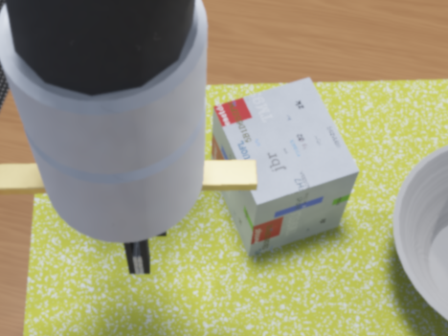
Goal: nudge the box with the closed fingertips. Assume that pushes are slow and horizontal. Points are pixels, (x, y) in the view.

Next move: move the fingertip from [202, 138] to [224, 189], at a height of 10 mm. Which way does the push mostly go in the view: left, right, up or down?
down

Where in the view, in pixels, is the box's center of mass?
[278, 169]

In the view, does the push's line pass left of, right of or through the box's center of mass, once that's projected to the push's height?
Left of it

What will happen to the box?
It slides, and turns counterclockwise by about 30° (seen from above).
